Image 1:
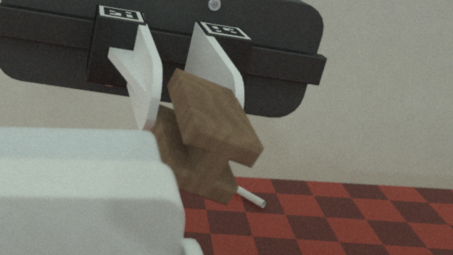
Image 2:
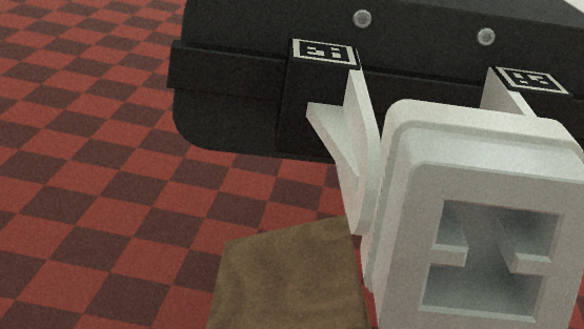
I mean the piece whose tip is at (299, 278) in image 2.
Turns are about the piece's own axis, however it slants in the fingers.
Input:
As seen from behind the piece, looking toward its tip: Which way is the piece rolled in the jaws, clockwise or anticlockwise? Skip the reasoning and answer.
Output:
Anticlockwise
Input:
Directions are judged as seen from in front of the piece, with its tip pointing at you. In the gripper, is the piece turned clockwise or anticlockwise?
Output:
Clockwise
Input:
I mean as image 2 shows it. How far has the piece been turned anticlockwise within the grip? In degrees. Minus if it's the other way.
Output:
+14
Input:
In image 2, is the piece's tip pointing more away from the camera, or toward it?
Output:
Away
